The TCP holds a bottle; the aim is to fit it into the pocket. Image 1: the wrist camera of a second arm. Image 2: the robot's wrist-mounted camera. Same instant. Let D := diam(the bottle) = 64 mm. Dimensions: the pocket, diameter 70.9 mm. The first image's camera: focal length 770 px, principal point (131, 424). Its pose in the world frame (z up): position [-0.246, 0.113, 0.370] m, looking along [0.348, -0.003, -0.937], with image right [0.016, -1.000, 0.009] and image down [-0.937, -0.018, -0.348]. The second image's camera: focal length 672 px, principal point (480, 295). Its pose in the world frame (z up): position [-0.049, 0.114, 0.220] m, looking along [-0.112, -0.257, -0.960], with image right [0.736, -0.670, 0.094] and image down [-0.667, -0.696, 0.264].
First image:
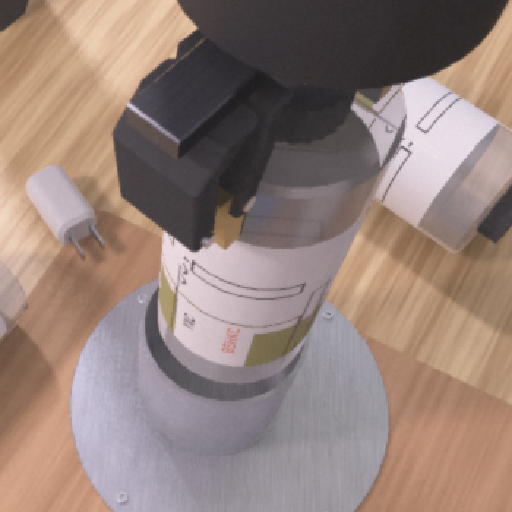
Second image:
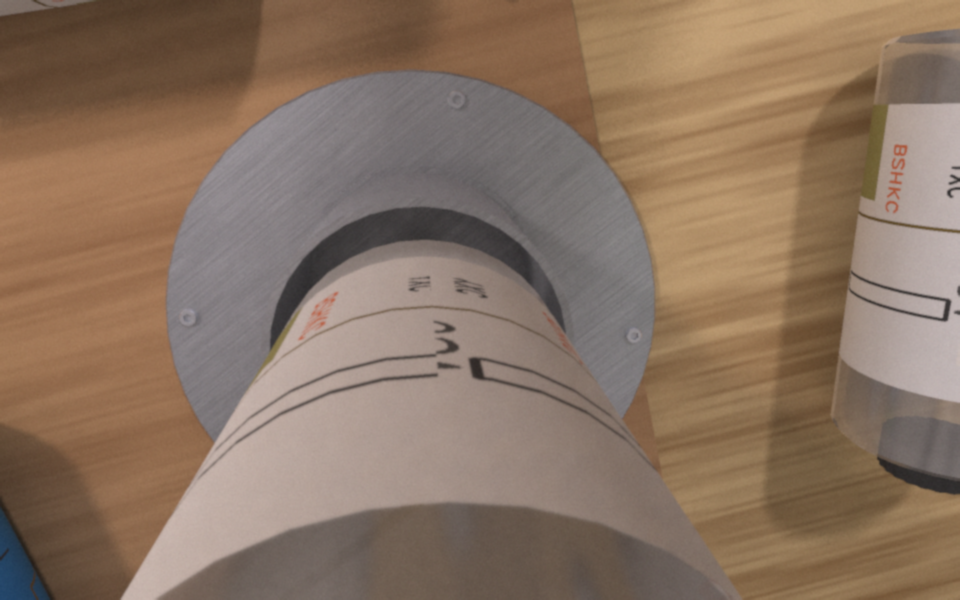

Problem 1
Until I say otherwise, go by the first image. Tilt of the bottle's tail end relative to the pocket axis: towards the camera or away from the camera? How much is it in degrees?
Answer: 0 degrees
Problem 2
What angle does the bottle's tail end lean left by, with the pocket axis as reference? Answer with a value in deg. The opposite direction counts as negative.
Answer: 0
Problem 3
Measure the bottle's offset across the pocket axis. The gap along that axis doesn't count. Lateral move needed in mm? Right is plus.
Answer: -1.9 mm
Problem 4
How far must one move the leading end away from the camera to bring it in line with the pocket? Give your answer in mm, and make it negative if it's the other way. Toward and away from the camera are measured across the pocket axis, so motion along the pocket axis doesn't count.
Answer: 0.4
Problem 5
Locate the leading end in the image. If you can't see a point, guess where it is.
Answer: (232, 316)
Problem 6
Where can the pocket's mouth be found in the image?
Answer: (224, 326)
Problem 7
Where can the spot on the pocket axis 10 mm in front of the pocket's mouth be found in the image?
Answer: (227, 315)
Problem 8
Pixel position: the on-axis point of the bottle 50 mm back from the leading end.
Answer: (249, 251)
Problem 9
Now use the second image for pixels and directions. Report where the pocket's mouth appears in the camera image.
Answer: (421, 353)
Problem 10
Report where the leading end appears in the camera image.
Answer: (424, 377)
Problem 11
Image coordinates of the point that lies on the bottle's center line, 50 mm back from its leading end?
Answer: (427, 501)
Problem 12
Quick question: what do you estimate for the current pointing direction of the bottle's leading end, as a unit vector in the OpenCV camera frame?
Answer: [-0.09, -0.26, 0.96]
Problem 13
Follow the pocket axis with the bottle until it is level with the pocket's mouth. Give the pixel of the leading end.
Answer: (423, 361)
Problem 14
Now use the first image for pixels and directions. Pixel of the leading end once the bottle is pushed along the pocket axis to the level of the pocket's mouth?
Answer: (228, 328)
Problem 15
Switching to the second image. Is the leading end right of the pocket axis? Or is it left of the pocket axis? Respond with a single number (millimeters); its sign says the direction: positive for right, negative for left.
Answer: 0.5
